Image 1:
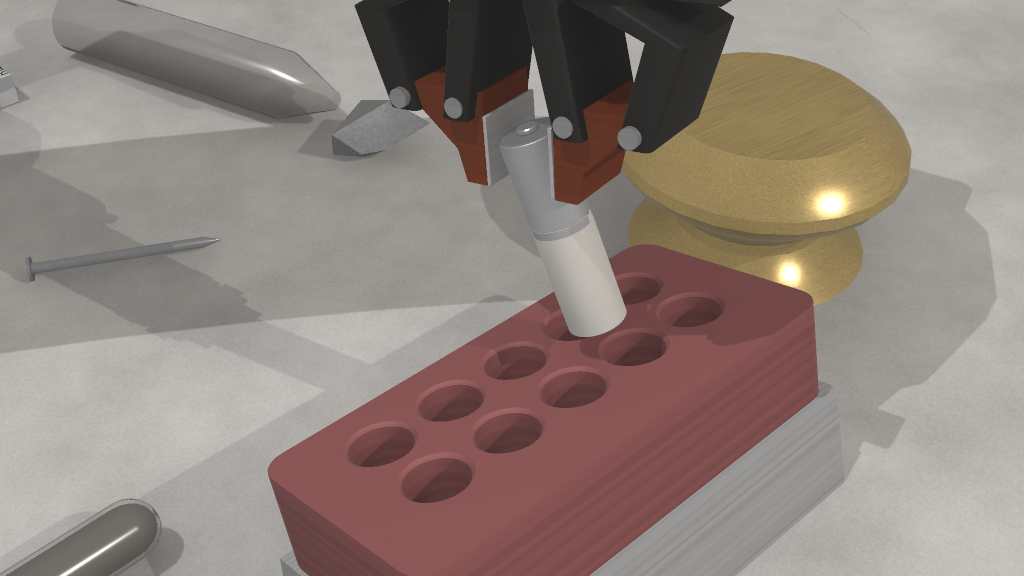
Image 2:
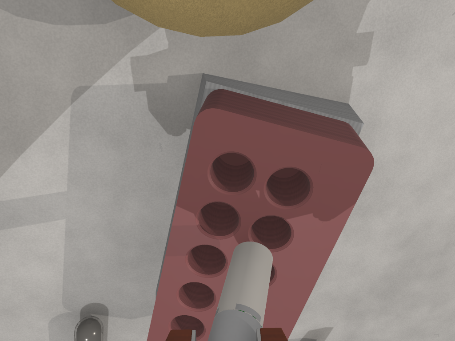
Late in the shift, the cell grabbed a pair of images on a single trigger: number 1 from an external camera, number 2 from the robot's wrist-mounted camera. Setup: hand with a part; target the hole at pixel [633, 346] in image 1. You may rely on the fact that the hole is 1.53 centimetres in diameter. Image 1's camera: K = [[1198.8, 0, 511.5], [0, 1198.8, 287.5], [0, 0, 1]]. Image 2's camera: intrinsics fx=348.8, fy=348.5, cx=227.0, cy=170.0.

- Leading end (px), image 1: [597, 320]
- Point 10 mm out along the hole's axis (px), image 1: [628, 310]
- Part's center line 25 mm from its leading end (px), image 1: [564, 229]
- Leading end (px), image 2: [253, 255]
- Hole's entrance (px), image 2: [270, 234]
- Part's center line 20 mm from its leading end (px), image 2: [242, 301]
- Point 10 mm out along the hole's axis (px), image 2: [271, 251]
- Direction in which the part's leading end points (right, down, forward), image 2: [0.22, -0.51, 0.83]
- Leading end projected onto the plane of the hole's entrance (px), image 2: [253, 241]
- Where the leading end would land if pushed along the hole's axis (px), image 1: [602, 349]

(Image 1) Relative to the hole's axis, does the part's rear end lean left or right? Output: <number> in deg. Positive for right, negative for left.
-9.7

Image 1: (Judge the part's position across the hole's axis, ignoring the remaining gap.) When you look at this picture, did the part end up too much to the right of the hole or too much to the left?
left

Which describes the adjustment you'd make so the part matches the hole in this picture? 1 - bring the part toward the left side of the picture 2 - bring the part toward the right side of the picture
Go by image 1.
2

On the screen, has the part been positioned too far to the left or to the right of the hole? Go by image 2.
It has been positioned too far to the left.

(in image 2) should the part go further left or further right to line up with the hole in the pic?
further right
